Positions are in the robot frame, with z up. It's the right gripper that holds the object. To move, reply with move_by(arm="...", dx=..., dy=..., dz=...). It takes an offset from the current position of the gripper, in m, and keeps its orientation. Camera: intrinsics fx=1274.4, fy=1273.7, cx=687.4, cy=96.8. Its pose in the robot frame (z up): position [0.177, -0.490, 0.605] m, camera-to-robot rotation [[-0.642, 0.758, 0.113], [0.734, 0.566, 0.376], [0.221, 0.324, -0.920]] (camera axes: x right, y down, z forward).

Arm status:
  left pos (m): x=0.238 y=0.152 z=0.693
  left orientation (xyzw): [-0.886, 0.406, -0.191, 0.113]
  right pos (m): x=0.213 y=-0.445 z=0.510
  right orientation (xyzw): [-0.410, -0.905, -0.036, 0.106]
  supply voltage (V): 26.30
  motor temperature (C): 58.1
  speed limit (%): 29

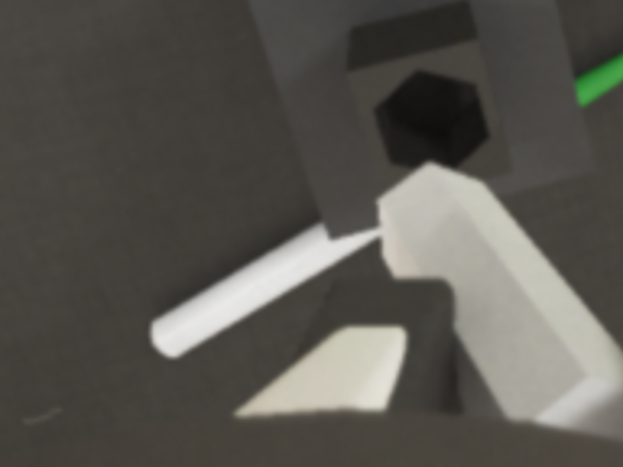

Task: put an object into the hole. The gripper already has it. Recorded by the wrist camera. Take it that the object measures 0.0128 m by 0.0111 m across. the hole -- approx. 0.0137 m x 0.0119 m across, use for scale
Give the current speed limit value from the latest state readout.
29%
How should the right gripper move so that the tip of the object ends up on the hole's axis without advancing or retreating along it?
move_by(arm="right", dx=-0.005, dy=-0.003, dz=0.000)
